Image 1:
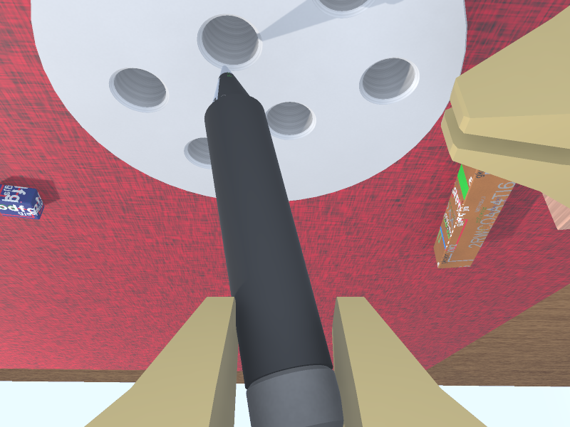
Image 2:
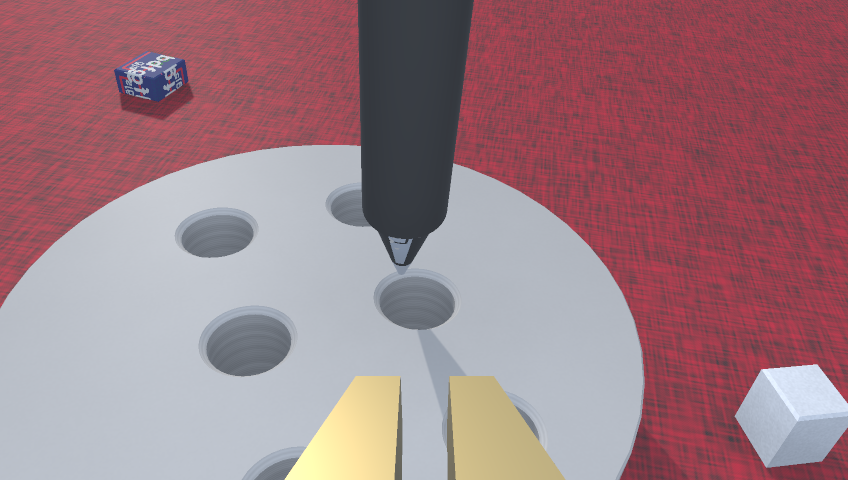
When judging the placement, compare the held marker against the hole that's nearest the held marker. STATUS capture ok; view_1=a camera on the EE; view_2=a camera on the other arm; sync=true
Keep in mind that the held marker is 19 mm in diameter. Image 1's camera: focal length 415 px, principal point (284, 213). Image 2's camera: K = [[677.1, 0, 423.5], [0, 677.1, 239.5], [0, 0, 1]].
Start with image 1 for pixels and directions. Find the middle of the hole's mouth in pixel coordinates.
(230, 44)
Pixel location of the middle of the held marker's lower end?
(224, 67)
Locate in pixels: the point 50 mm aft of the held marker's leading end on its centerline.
(248, 180)
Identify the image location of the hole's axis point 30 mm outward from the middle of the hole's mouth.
(223, 106)
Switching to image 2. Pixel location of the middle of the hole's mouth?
(417, 297)
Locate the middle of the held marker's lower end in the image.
(401, 271)
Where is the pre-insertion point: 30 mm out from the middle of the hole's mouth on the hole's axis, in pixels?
(425, 201)
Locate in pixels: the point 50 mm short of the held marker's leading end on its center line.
(409, 119)
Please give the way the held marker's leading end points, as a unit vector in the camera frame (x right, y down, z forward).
[-0.06, 0.63, 0.78]
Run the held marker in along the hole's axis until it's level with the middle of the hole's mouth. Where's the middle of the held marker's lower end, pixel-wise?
(400, 290)
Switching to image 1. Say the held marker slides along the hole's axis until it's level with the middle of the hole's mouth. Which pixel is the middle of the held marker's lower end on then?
(225, 56)
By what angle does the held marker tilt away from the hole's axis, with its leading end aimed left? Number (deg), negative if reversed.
12
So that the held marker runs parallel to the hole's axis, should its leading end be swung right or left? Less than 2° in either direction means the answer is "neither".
right
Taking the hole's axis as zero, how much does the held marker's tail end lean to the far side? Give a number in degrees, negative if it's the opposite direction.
-4
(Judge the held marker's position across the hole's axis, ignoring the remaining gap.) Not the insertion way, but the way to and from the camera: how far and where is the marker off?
5 mm too far from the camera
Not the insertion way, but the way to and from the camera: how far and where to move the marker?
5 mm closer to the camera
